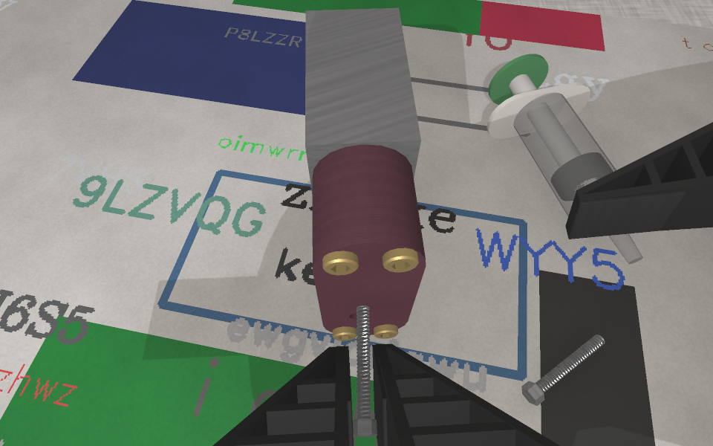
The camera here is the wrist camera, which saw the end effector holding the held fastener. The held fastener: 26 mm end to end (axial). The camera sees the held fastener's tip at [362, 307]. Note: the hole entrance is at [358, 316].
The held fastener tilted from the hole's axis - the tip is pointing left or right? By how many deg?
3° right
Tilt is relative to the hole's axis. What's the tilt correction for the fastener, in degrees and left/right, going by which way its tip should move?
3° left
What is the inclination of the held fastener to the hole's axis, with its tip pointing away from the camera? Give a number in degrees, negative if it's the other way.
0
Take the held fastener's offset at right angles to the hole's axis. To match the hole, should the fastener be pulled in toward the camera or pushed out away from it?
Pushed out
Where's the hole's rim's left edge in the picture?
[349, 316]
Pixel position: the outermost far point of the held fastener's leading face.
[363, 309]
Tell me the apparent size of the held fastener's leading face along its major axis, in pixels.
13
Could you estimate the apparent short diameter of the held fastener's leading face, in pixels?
4
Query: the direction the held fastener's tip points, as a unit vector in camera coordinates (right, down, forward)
[0.00, -0.86, 0.51]
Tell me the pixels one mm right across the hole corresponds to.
4.3
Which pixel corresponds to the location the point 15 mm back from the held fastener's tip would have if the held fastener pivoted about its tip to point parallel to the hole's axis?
[367, 377]
